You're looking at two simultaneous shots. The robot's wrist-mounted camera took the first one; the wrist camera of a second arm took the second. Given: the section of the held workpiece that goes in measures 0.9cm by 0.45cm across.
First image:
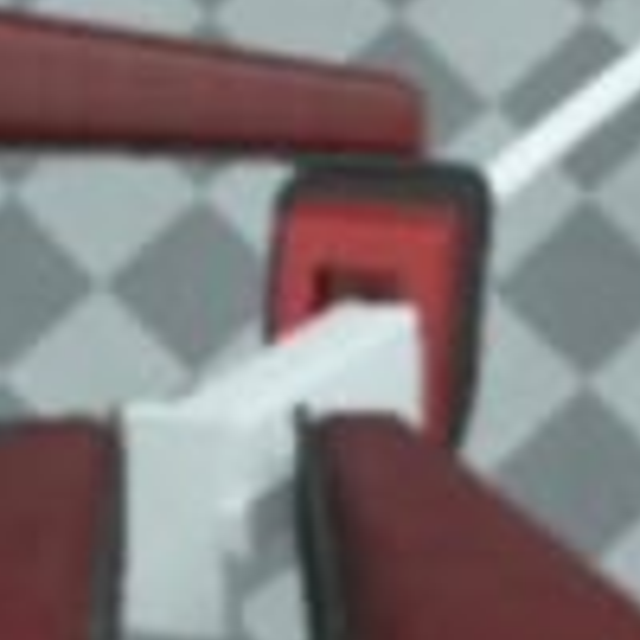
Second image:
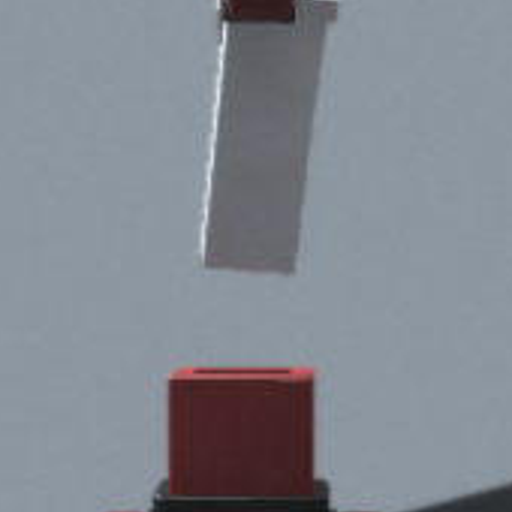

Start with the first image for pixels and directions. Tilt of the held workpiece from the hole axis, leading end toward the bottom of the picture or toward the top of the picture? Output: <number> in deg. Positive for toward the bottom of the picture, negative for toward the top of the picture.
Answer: -6
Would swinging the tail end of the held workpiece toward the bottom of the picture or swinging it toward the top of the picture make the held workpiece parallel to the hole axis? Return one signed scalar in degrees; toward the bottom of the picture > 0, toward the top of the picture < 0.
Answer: -6
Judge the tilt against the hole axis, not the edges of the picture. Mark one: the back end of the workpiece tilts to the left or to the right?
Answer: left
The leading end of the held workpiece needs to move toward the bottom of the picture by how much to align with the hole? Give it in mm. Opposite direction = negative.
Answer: -0.5
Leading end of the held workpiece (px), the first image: [381, 388]
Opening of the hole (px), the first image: [351, 350]
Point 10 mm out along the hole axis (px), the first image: [334, 378]
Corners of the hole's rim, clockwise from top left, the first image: [315, 262], [402, 270], [388, 437], [301, 428]
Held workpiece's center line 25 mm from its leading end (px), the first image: [179, 521]
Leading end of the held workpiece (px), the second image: [247, 265]
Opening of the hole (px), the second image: [242, 371]
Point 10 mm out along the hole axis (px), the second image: [243, 266]
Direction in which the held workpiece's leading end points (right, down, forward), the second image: [-0.11, 0.88, 0.47]
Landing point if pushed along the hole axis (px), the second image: [246, 368]
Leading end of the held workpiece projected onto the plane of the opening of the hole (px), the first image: [395, 359]
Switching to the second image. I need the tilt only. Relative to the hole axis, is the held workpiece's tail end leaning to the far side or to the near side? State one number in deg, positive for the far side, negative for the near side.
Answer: -17
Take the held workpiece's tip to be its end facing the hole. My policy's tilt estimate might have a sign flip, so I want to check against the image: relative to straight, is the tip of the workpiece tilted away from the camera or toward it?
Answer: The tip is tilted away from the camera.
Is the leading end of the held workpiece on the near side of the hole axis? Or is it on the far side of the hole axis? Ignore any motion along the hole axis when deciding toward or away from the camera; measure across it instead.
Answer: Far side
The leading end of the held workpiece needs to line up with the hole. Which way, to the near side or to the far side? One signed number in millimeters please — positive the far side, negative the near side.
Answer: -2.5
